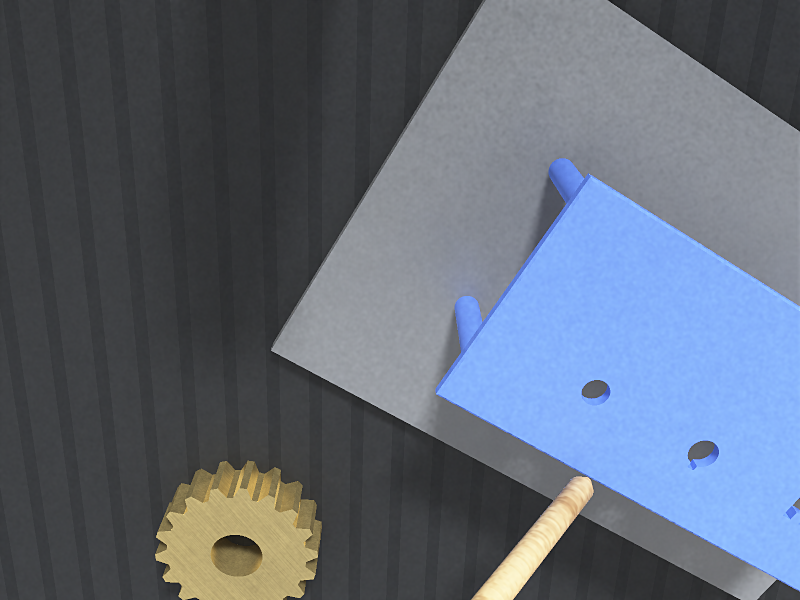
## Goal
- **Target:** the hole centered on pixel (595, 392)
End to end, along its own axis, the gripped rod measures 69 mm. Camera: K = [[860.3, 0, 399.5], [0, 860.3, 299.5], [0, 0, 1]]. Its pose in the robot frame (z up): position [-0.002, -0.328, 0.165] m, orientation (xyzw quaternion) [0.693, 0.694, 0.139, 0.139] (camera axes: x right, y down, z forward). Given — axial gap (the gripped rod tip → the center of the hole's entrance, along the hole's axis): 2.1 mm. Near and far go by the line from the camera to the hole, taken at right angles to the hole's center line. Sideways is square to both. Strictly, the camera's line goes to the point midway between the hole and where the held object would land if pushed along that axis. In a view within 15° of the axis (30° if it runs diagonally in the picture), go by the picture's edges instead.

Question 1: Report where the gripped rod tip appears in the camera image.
(586, 481)
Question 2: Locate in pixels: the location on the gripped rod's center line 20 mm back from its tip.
(539, 540)
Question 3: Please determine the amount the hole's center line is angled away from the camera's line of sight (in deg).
31
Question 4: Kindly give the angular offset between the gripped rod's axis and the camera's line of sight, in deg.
36
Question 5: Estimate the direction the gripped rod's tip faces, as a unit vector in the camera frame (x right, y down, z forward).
[0.54, -0.29, 0.79]
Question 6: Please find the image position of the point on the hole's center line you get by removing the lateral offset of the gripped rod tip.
(598, 399)
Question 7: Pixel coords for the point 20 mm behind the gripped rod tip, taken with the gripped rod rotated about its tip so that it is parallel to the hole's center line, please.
(612, 557)
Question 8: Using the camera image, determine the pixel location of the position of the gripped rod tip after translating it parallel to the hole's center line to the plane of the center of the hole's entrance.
(584, 474)
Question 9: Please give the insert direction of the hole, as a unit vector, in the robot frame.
[0.00, 0.00, -1.00]
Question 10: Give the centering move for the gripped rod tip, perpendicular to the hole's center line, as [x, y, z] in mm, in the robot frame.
[-16.3, 0.6, 0.0]
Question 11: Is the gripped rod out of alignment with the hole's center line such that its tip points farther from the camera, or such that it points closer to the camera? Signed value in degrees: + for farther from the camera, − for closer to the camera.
16
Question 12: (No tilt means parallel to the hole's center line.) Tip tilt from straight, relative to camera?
16° away from the camera.
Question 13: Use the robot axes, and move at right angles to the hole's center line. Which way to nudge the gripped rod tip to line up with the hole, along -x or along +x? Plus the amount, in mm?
16.3 mm -x
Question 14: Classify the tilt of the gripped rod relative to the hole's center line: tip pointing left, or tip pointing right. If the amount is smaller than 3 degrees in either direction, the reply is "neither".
right
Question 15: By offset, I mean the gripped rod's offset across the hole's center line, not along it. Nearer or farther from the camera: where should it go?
nearer
